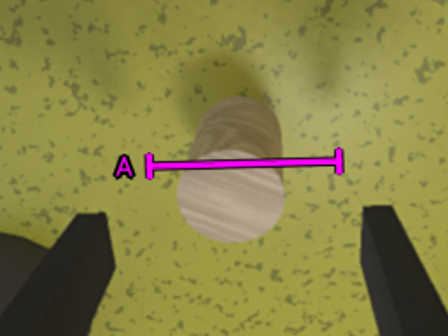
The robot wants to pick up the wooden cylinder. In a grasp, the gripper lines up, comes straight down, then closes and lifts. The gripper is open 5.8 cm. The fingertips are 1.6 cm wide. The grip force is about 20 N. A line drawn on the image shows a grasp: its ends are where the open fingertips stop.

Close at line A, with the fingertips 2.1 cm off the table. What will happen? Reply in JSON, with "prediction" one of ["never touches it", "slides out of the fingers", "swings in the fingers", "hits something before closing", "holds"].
{"prediction": "holds"}
